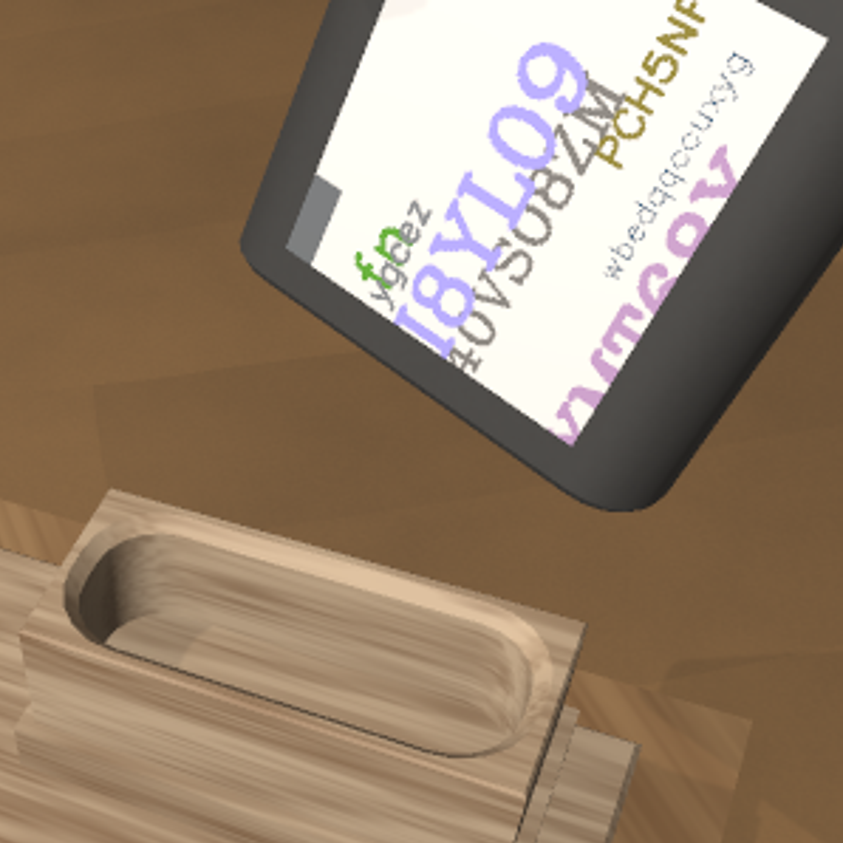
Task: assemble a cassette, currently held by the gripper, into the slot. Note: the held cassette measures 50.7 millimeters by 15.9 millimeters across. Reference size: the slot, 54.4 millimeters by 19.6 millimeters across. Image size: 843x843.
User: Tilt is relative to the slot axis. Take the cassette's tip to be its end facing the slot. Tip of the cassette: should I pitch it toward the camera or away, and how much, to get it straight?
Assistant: Away, 10°

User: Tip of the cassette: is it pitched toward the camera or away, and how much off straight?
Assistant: Toward, 10°

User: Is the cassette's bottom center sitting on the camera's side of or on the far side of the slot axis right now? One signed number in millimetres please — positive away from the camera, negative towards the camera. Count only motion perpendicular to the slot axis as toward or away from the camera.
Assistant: 9

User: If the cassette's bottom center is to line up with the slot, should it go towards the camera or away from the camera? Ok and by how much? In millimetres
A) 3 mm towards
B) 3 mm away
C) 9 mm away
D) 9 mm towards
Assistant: D

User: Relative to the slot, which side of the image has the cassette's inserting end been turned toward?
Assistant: Left

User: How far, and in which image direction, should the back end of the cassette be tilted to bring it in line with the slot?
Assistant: 18° to the left

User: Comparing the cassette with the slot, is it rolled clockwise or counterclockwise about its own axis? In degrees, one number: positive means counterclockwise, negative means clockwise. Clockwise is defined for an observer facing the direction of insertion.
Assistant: -19

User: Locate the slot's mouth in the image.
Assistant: [297, 626]

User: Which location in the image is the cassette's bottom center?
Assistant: [442, 363]

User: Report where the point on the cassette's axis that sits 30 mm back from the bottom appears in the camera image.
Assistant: [591, 79]

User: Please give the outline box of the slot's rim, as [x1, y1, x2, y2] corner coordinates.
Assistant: [77, 523, 535, 744]

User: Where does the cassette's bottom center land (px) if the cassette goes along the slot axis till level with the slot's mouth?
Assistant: [409, 579]

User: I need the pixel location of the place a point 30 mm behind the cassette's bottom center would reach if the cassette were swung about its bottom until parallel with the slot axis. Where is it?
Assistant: [484, 88]

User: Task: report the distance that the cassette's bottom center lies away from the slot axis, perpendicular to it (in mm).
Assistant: 15 mm
